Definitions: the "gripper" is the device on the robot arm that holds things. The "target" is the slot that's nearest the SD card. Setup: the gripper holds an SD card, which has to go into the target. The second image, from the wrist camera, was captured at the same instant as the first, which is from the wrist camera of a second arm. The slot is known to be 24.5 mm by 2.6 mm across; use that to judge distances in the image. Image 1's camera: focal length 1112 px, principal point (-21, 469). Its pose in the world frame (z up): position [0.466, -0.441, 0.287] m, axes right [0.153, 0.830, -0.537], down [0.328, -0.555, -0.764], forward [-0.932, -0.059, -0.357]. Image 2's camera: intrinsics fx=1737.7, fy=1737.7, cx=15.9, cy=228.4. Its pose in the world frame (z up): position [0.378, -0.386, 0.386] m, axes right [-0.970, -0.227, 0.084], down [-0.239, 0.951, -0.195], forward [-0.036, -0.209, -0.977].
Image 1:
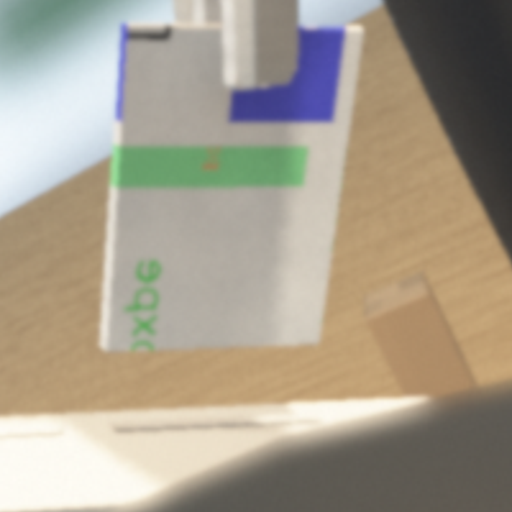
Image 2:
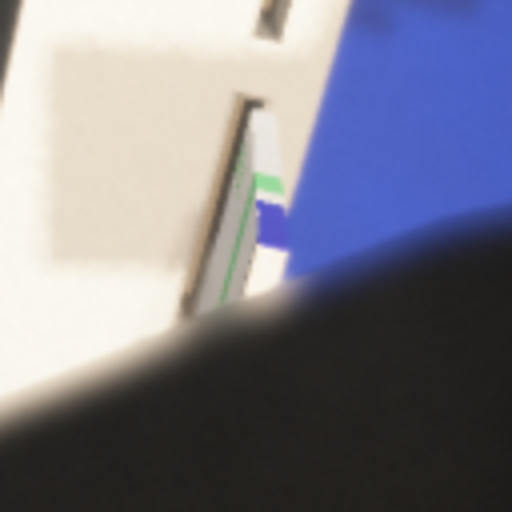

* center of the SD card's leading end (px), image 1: (210, 345)
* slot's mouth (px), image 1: (223, 422)
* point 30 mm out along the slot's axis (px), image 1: (246, 138)
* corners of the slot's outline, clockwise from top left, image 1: (112, 423), (321, 414), (331, 420), (119, 430)
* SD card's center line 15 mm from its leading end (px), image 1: (225, 204)
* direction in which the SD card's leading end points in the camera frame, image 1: [-0.02, 0.92, 0.39]
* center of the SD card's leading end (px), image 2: (228, 240)
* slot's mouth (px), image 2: (216, 226)
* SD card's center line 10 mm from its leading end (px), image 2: (229, 283)
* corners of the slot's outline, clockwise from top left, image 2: (236, 98), (264, 104), (196, 347), (170, 341)
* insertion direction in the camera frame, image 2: [0.05, -0.36, 0.93]
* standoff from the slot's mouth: 8.6 mm
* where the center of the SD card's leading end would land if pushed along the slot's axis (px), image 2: (223, 205)
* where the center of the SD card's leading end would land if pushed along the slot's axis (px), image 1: (204, 422)
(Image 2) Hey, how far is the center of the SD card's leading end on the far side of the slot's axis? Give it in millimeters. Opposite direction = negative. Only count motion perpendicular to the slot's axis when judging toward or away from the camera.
-1.9
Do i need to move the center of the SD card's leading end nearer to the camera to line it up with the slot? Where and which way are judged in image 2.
no
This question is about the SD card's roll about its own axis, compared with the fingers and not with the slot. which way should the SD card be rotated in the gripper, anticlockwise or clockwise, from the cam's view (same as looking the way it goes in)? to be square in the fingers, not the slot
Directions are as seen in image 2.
anticlockwise
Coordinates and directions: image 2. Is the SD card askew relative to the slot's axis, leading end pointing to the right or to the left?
right
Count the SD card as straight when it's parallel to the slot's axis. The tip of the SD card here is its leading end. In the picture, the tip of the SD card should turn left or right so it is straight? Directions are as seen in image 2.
left
